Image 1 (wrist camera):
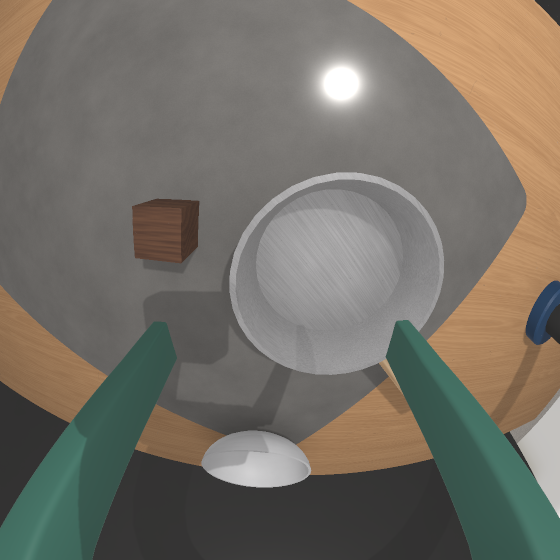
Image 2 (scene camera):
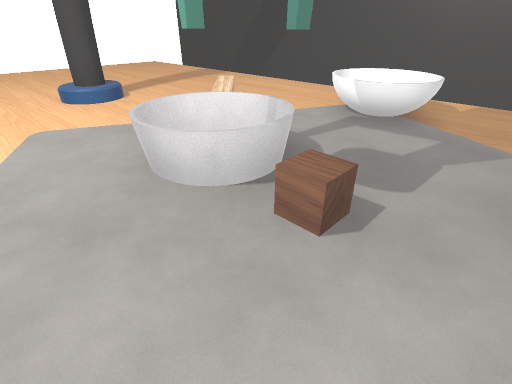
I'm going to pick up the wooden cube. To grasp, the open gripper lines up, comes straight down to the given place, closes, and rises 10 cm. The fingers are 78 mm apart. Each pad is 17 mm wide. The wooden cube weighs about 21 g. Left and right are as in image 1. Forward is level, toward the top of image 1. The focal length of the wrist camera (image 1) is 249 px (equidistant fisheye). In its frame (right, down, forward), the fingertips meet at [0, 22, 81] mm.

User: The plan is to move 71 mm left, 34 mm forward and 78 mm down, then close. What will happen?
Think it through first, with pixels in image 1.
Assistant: Open fingertips: [115, 217] and [225, 207]
Their height above the table: 20 mm
Way in: clear.
The fingers overlap it by 13 mm from their tips.
Width at the pads: 34 mm
Once gripped, the pads press on it head-on.
Weight: about 21 g
Center of mass: [167, 227], 12 mm horizontally from the middle of where it's gripped
The pads can hold that.
Answer: It's held firmly, and lifts cleanly.

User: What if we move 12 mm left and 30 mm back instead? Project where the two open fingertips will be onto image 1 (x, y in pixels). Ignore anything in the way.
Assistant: [164, 391] and [344, 396]

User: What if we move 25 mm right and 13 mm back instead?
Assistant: [243, 371] and [434, 359]

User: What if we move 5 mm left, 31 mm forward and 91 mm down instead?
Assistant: [211, 210] and [334, 208]

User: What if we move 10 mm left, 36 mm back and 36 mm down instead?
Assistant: [193, 351] and [334, 352]
